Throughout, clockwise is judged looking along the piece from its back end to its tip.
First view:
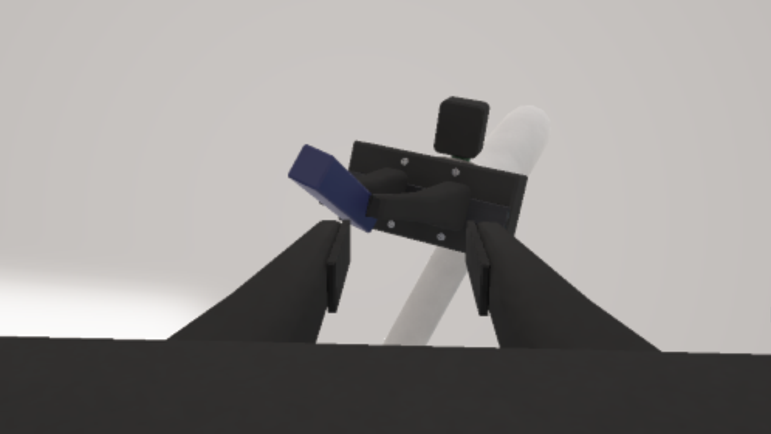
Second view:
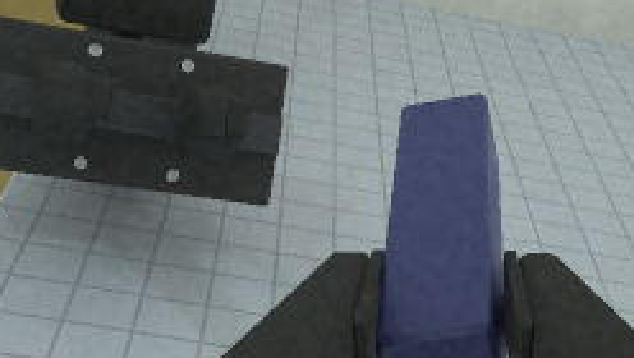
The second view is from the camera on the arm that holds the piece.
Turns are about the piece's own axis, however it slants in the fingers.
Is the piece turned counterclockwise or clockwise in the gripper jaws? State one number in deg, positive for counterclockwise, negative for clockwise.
11
